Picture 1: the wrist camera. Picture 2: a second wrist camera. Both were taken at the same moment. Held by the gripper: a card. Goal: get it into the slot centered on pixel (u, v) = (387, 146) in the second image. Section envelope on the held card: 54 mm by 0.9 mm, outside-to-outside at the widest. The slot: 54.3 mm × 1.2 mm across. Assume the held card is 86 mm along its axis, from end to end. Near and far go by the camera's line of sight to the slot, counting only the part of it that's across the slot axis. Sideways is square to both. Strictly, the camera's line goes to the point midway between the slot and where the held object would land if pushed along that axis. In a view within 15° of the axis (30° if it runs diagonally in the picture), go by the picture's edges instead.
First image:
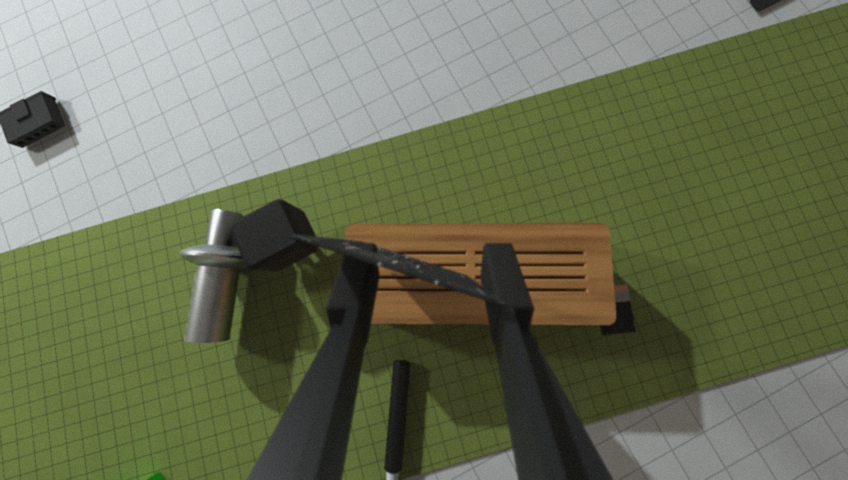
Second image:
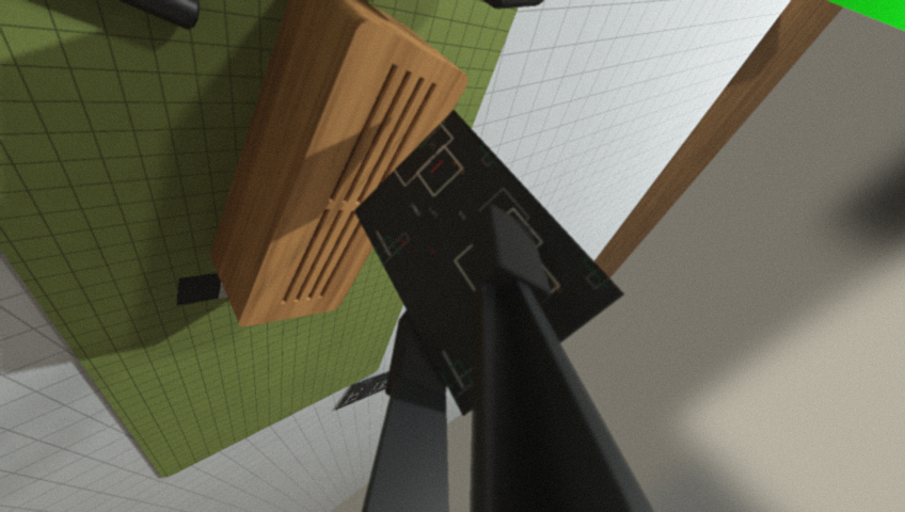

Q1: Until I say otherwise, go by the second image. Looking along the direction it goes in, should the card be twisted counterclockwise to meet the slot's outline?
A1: Yes.
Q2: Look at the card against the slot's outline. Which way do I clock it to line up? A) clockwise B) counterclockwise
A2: B
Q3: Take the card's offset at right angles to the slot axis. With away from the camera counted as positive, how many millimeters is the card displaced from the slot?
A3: 2.8 mm
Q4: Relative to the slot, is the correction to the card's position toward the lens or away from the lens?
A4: Toward the lens
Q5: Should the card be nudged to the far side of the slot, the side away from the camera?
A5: No
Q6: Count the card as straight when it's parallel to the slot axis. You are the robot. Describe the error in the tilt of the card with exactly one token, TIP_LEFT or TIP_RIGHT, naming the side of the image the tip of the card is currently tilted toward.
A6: TIP_RIGHT
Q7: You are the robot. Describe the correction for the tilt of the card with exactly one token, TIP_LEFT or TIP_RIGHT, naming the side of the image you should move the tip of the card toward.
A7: TIP_LEFT
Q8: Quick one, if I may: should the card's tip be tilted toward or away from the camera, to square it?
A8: Toward
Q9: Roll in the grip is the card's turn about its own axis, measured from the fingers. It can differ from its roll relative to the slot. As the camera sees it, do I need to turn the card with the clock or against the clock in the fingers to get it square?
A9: against
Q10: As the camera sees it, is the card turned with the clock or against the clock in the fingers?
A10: with
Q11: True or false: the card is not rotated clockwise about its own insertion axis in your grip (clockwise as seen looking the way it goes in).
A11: False
